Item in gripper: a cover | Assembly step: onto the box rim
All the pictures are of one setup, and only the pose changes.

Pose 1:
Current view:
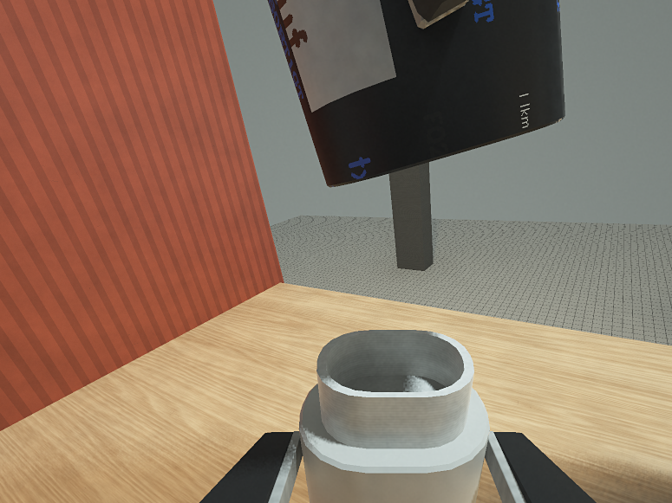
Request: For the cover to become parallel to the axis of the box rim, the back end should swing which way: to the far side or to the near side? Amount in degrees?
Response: near side, 1 deg

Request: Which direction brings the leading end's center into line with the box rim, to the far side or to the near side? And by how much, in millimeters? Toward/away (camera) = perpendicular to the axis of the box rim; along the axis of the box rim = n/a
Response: near side, 4 mm

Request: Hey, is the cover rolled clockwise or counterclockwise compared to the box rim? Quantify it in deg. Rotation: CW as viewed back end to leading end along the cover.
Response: clockwise, 3 deg

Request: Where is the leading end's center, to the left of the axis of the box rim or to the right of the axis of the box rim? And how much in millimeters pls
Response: right, 5 mm

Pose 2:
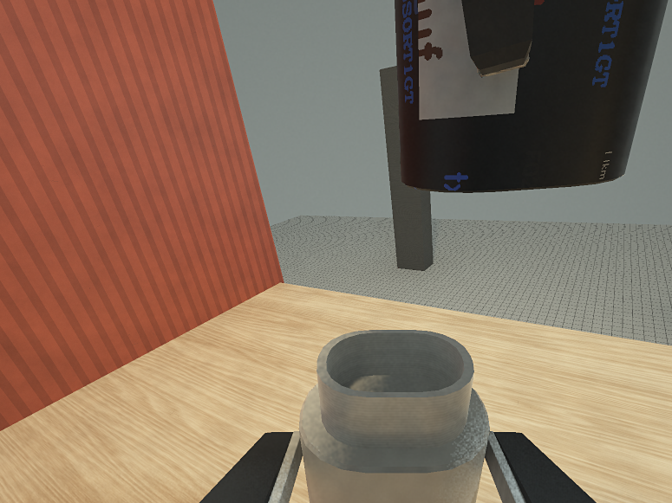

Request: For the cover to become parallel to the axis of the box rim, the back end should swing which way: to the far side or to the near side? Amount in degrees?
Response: far side, 2 deg

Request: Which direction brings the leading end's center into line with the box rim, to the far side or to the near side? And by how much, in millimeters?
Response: near side, 11 mm

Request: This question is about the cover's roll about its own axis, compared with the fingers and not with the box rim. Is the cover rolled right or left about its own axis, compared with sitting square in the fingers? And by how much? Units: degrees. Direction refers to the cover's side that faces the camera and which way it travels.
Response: right, 19 deg

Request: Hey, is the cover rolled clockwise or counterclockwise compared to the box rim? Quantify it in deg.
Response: 0 deg

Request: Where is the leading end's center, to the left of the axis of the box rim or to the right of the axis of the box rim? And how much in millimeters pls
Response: right, 15 mm

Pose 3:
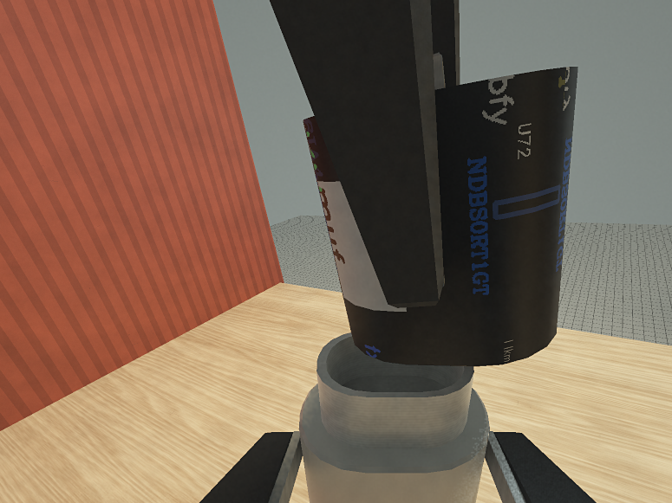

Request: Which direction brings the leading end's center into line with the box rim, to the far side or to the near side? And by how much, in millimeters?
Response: near side, 1 mm

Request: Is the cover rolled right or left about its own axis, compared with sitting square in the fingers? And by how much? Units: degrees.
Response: 0 deg

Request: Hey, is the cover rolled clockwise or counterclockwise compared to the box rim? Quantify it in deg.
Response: clockwise, 15 deg

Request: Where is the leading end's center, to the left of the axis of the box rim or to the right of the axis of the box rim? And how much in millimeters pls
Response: right, 8 mm

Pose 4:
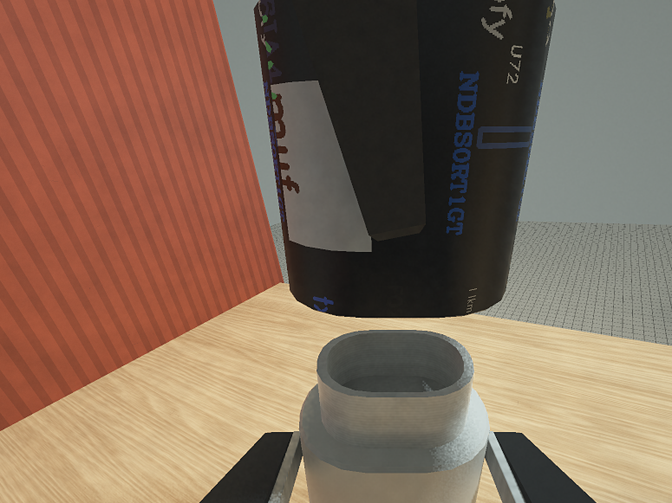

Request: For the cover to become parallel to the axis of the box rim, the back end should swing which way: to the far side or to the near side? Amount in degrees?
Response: 0 deg

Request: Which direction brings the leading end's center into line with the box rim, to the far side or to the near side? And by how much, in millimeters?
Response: 0 mm

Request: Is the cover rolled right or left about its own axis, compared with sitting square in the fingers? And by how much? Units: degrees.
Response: 0 deg

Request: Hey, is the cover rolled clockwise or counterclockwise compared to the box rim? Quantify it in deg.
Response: 0 deg

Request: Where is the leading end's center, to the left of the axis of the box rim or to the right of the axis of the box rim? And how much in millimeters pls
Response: 0 mm

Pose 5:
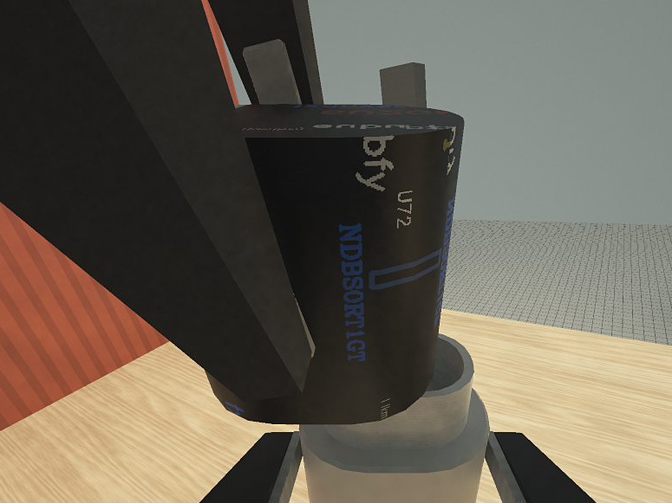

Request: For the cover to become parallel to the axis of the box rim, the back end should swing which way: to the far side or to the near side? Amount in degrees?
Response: far side, 8 deg

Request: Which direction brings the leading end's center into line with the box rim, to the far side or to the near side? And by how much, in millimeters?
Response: far side, 6 mm

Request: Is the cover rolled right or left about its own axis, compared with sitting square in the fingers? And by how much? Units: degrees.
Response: 0 deg

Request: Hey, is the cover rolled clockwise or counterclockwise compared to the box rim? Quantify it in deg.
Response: 0 deg

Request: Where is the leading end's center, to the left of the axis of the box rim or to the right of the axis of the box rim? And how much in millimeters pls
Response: left, 11 mm

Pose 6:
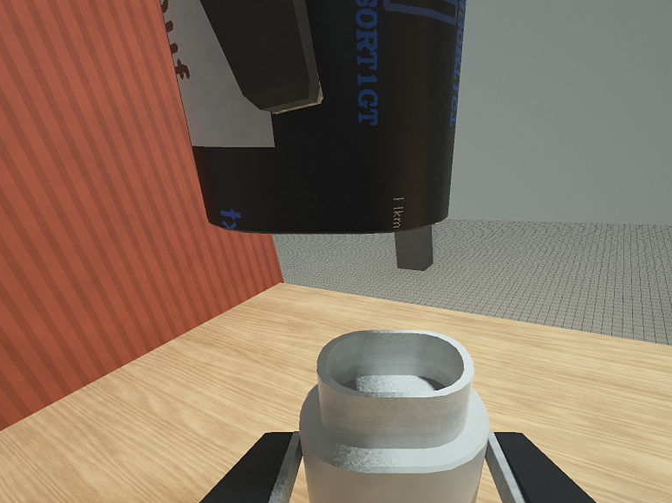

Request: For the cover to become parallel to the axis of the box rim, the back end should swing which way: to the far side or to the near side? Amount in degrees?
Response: near side, 1 deg

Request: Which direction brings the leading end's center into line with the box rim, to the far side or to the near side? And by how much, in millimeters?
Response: 0 mm

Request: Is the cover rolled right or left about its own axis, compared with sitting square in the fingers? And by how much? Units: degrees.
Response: 0 deg

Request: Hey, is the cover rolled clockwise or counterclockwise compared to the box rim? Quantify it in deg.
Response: 0 deg

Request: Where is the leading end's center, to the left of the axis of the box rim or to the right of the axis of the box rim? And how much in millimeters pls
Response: left, 9 mm

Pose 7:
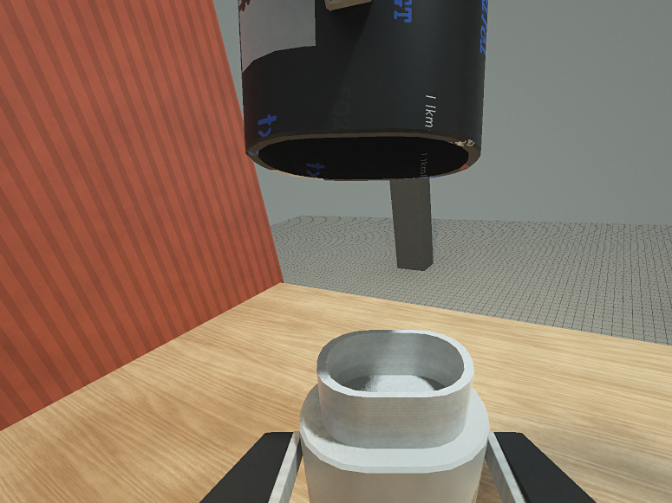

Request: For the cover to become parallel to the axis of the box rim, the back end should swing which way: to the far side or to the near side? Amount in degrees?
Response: near side, 19 deg

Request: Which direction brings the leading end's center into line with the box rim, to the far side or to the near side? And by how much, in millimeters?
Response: near side, 4 mm

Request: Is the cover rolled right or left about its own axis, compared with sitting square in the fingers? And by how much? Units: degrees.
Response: left, 5 deg

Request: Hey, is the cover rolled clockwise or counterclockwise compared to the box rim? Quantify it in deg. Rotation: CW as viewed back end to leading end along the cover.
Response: clockwise, 5 deg

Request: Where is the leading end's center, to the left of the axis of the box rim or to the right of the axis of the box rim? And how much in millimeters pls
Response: left, 5 mm

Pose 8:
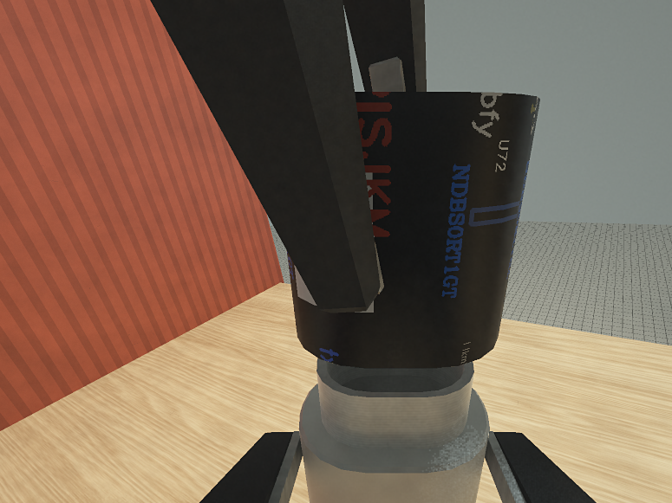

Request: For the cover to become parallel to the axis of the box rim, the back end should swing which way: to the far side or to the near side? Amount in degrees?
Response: 0 deg

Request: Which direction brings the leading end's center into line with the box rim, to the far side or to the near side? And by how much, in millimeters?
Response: 0 mm

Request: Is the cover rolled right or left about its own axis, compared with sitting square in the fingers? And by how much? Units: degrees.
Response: right, 16 deg

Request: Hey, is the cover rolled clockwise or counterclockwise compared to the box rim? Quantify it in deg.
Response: 0 deg

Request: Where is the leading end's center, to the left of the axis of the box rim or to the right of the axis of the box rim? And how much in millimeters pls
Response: 0 mm
